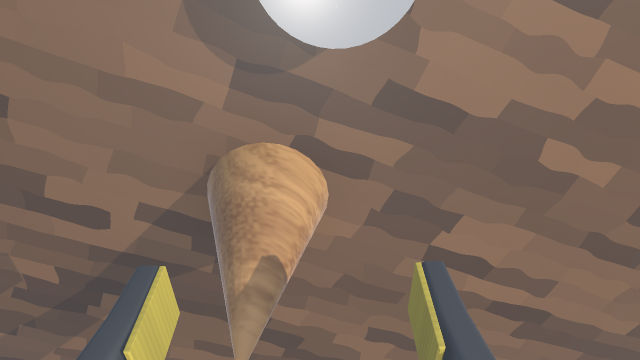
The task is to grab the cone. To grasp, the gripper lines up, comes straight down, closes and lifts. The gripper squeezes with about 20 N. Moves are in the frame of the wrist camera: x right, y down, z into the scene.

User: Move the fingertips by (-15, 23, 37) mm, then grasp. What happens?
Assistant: It's held firmly, and lifts cleanly.

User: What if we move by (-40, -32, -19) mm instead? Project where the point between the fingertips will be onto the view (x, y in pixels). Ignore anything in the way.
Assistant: (148, 193)
